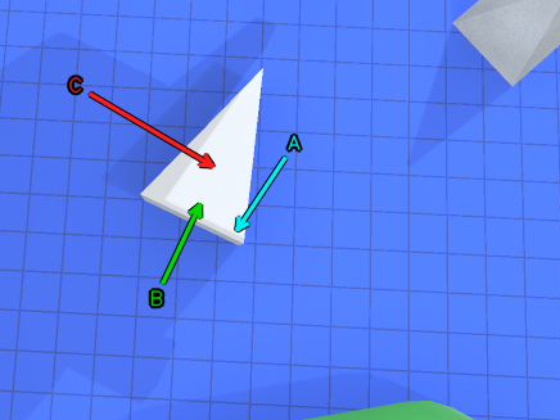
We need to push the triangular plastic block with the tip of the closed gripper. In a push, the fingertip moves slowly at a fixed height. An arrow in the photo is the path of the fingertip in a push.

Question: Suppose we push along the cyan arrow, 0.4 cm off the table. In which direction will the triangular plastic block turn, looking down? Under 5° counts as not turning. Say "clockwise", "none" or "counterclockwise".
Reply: clockwise
